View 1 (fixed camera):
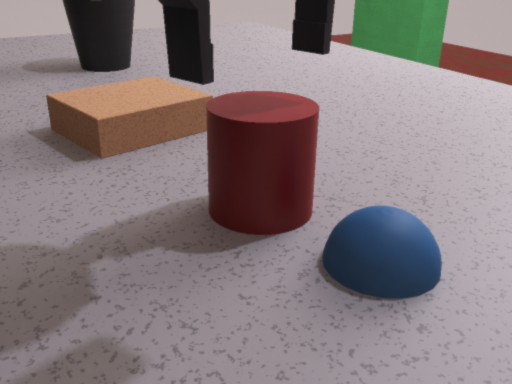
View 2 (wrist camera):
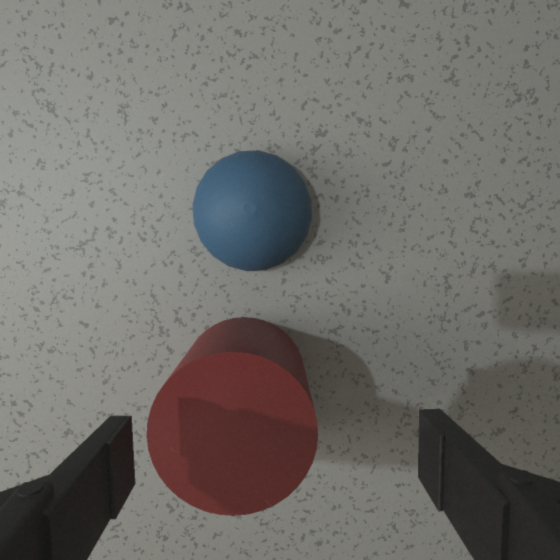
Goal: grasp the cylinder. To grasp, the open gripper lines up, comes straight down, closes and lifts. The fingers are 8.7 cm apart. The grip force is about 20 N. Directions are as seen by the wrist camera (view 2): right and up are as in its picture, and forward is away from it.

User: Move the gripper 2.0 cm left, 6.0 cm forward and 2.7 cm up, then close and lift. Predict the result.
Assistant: It slips out as the fingers close.

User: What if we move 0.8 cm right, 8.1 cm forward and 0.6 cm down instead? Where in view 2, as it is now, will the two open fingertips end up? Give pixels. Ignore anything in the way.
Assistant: (206, 396) and (381, 393)

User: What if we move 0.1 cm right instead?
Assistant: (137, 449) and (421, 443)

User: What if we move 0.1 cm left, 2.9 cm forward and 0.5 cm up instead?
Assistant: (157, 406) and (390, 401)

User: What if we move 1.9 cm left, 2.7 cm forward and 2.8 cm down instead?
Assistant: (107, 497) and (343, 491)

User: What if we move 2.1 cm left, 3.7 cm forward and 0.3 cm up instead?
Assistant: (113, 404) and (334, 399)

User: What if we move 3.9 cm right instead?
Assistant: (261, 449) and (544, 443)

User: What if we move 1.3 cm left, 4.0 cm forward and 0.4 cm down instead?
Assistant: (134, 419) and (352, 414)

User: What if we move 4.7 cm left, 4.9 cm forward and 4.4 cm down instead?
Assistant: (60, 508) and (268, 503)
